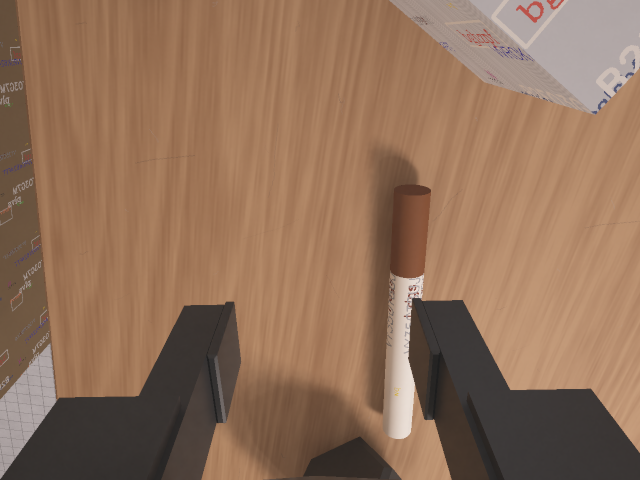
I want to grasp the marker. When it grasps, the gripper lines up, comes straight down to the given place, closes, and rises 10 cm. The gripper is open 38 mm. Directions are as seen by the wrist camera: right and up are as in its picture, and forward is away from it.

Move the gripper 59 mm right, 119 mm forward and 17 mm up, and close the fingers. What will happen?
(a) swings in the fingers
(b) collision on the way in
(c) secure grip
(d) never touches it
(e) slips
b

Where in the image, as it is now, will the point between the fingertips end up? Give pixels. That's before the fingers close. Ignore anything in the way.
(445, 247)

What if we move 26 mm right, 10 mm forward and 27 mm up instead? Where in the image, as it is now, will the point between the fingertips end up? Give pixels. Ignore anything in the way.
(429, 210)

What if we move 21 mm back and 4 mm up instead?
(324, 331)

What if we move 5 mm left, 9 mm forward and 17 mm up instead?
(300, 252)

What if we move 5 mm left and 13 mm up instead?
(303, 273)

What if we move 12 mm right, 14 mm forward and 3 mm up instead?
(370, 306)

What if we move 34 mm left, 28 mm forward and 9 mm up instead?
(200, 280)

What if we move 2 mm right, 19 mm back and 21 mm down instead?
(338, 468)

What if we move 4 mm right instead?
(342, 330)
